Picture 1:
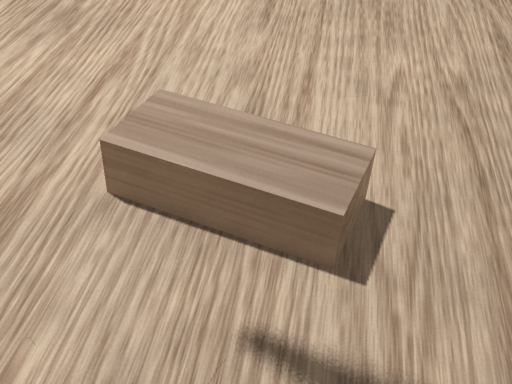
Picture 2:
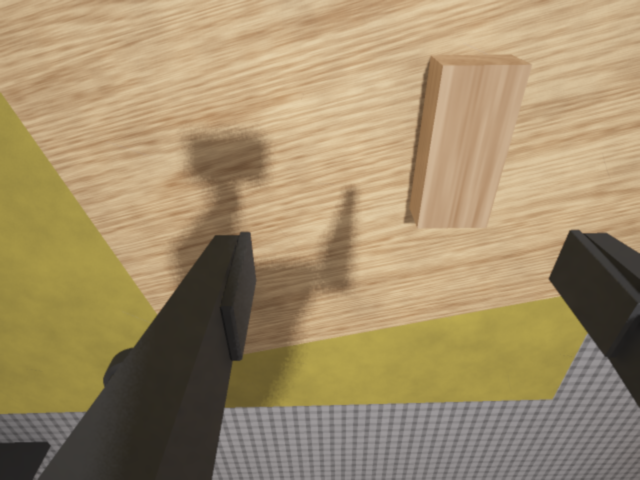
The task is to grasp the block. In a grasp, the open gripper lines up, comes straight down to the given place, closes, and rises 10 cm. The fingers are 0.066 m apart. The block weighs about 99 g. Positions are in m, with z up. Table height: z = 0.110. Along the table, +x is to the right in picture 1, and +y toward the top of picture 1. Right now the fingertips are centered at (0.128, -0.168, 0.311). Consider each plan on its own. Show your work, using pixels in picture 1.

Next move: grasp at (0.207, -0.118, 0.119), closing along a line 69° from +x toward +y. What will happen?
Open fingertips: (206, 226) and (260, 144)
Their height above the table: 0.009 m
Way in: clear.
The fingers overlap it by 0.020 m from their tips.
Width at the pads: 0.050 m
Once gripped, the pads press on it head-on.
Weight: about 99 g
Center of mass: (238, 170), 0.001 m horizontally from the middle of where it's gripped
The pads can hold that.
Answer: It's held firmly, and lifts cleanly.

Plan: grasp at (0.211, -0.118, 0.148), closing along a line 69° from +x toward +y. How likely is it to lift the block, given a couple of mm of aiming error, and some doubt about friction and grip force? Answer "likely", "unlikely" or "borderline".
Open fingertips: (216, 171) and (273, 94)
Their height above the table: 0.038 m
Way in: clear.
Between the pads: nothing. They close 0.008 m short of it.
Answer: unlikely

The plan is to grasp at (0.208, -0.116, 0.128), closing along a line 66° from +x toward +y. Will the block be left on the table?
Open fingertips: (204, 205) and (267, 128)
Their height above the table: 0.018 m
Way in: clear.
The fingers overlap it by 0.011 m from their tips.
Width at the pads: 0.050 m
Once gripped, the pads press on it head-on.
Weight: about 99 g
Center of mass: (238, 170), 0.001 m horizontally from the middle of where it's gripped
The pads can hold that.
Answer: No.

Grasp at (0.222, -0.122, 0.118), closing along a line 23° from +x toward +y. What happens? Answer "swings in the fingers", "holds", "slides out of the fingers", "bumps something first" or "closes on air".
Open fingertips: (200, 205) and (332, 174)
Their height above the table: 0.008 m
Way in: a finger hits the block at (201, 172).
Answer: bumps something first

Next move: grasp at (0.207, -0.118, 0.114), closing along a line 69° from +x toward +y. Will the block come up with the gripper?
Open fingertips: (205, 234) and (259, 152)
Their height above the table: 0.004 m
Way in: clear.
The fingers overlap it by 0.025 m from their tips.
Width at the pads: 0.050 m
Once gripped, the pads press on it head-on.
Weight: about 99 g
Center of mass: (238, 170), 0.001 m horizontally from the middle of where it's gripped
The pads can hold that.
Answer: Yes.

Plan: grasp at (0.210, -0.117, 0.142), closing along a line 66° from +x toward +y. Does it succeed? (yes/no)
Open fingertips: (208, 181) and (272, 105)
Their height above the table: 0.032 m
Way in: clear.
Between the pads: nothing. They close 0.002 m short of it.
Answer: no
